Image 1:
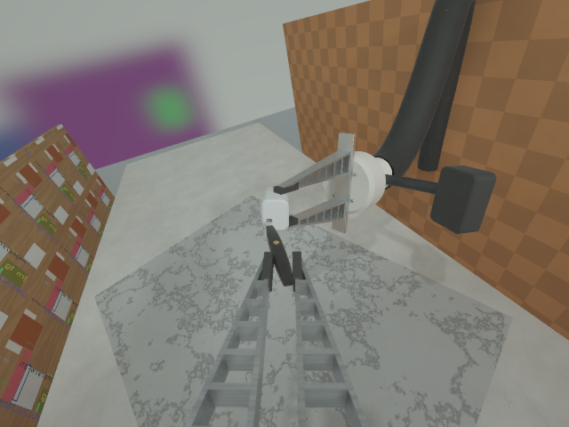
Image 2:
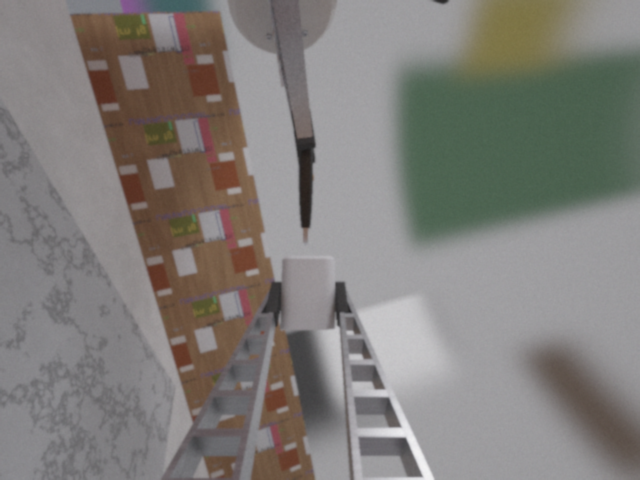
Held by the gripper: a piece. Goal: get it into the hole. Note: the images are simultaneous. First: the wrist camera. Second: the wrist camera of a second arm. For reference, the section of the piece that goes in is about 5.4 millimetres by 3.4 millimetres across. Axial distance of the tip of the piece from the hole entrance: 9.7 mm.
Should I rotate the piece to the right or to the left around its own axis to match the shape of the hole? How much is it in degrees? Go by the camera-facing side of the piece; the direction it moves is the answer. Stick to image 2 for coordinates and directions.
Hard to tell from this view: somewhere between 9.0 degrees left and 32.0 degrees right. A closer look or another angle would help.

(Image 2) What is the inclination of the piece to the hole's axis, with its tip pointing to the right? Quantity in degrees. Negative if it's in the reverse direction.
+0.5

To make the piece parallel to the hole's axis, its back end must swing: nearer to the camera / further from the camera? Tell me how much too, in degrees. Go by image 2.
Further, 13.1 degrees

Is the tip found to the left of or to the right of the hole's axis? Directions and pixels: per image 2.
Right

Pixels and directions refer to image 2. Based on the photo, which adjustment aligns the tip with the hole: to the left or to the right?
Left
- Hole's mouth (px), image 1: (269, 220)
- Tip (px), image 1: (267, 223)
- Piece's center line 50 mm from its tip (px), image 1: (278, 252)
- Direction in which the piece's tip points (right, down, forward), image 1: [-0.21, -0.38, 0.90]
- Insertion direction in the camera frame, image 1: [0.02, -0.39, 0.92]
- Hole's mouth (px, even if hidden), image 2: (302, 259)
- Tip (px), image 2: (305, 245)
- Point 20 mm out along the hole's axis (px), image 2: (302, 229)
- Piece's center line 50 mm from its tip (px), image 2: (305, 168)
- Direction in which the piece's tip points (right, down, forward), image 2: [0.00, 1.00, 0.01]
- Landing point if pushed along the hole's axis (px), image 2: (305, 259)
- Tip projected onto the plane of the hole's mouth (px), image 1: (268, 218)
